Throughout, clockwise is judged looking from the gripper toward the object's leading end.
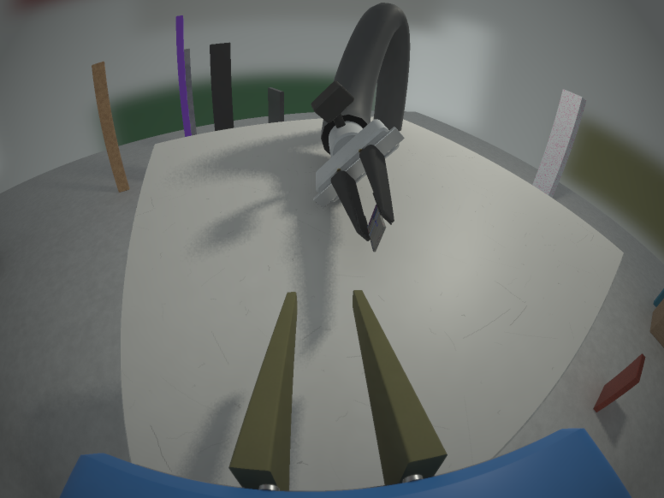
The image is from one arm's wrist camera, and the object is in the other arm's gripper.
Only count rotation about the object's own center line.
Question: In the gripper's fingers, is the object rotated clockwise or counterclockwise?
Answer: clockwise
